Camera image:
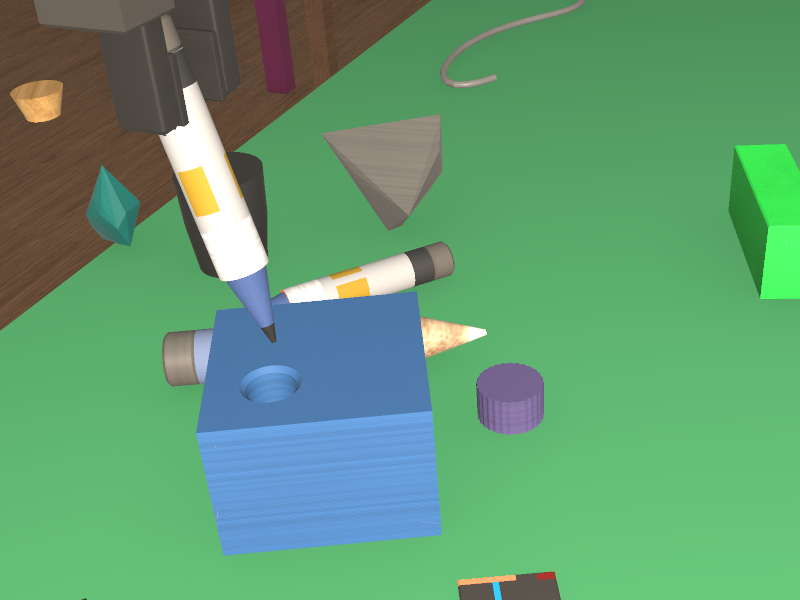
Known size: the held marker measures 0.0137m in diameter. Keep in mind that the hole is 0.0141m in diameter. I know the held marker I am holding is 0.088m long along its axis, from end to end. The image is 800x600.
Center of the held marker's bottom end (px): (274, 341)
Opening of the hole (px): (270, 383)
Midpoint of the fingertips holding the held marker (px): (183, 109)
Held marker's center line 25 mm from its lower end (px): (239, 258)
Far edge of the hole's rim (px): (268, 369)
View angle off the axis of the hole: 55°
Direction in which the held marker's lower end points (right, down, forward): [0.32, 0.88, 0.36]
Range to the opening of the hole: 29.8 cm
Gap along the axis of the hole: 0.012 m
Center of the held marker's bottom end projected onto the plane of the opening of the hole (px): (280, 378)
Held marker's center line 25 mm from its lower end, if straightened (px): (260, 260)
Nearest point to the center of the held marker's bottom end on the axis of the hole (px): (264, 346)
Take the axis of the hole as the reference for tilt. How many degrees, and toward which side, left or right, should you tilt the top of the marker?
12 degrees, right
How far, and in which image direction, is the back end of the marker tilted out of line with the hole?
12° to the left
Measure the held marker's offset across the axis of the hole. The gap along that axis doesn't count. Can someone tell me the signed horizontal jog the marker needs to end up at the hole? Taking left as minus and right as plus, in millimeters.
-3 mm
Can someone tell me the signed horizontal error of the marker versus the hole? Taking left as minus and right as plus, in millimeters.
+3 mm
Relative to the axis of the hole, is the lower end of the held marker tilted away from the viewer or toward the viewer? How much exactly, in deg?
12° toward
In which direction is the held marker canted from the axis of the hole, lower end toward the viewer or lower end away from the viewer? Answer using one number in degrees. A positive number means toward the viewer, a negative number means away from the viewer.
12
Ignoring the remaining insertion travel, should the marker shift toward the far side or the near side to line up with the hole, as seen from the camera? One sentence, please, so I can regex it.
It should shift toward the near side.
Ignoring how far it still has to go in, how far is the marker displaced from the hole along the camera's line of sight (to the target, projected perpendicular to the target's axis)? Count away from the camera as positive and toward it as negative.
+2 mm
